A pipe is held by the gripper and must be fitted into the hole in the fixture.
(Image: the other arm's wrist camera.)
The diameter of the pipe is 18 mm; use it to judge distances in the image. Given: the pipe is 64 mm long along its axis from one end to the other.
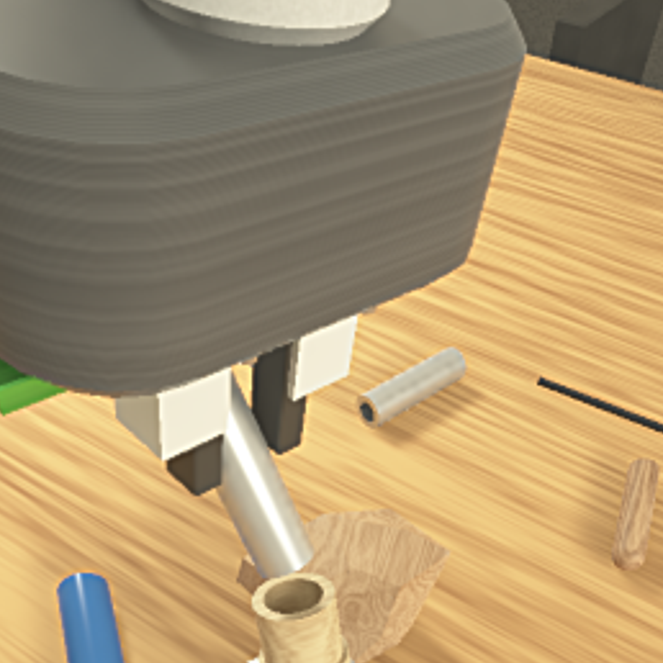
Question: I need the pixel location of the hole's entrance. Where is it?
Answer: (293, 595)

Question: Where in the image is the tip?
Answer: (286, 561)

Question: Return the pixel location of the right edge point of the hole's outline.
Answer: (323, 590)

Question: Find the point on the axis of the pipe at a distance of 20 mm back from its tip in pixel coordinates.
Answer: (257, 501)

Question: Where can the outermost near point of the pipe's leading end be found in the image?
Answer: (288, 574)

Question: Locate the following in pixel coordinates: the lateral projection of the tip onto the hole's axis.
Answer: (285, 554)

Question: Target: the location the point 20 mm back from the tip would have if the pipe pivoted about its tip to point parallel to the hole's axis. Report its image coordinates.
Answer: (275, 499)

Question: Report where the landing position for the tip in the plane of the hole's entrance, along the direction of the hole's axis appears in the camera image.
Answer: (294, 602)

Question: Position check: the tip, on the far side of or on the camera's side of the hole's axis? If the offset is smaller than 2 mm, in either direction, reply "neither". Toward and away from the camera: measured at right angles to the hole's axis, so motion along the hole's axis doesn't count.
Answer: Camera's side

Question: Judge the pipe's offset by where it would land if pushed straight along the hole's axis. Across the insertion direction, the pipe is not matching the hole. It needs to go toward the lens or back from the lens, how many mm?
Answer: Back from the lens, 3.5 mm.

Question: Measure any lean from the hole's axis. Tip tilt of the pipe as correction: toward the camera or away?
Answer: As correction, the tip should be tilted 6° away from the camera.

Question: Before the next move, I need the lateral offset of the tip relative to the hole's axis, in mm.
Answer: 3.5
